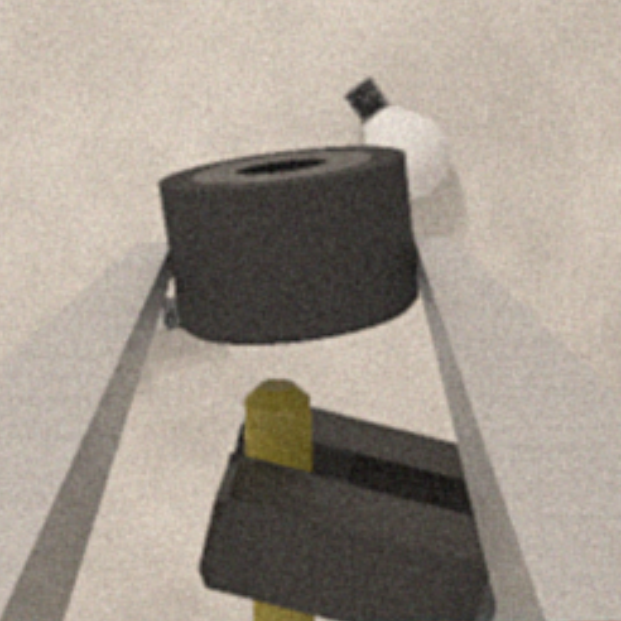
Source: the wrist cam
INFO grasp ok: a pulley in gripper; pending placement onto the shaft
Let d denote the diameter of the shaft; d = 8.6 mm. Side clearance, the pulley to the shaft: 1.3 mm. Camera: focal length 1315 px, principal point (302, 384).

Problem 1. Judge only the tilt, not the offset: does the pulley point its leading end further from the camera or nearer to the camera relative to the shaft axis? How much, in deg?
4 deg nearer
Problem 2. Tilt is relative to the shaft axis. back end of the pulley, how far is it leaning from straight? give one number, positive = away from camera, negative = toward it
+4°
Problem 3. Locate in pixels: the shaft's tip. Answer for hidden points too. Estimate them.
(276, 384)
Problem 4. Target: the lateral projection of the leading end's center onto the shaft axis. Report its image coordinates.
(274, 315)
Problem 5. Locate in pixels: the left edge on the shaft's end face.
(258, 384)
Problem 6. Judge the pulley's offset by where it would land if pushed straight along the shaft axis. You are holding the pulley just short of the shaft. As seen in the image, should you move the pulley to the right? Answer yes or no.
No
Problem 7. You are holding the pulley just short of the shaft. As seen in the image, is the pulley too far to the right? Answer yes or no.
Yes
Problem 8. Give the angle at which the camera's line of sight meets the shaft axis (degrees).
69
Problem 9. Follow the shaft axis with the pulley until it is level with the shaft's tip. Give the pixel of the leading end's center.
(301, 381)
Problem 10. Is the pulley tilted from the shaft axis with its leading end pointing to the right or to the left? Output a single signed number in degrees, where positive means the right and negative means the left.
5
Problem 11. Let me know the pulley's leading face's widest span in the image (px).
240
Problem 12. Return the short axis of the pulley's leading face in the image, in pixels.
58
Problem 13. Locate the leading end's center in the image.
(299, 312)
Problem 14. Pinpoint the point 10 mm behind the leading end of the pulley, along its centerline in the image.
(290, 234)
